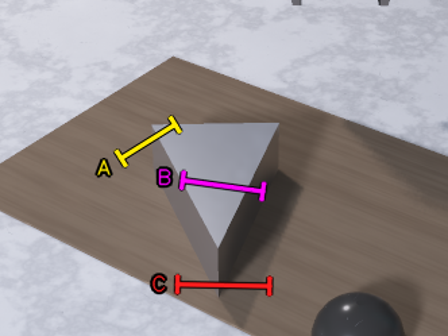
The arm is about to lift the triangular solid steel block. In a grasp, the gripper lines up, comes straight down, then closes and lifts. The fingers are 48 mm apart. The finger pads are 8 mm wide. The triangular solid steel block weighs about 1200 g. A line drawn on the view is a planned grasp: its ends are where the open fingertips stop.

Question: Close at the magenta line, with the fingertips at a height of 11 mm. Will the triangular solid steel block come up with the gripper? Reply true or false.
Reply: false
